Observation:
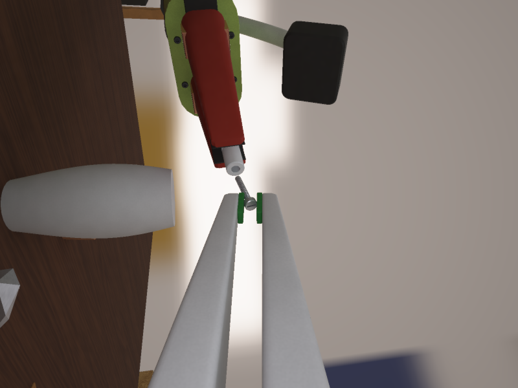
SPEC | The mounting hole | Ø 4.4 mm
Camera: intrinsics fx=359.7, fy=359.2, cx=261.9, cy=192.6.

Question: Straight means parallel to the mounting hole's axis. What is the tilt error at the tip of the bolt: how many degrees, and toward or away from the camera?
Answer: 8° away from the camera

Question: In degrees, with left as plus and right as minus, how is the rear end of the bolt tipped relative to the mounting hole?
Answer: -7°

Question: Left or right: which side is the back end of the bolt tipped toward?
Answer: Right

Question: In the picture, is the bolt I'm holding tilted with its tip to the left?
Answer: Yes
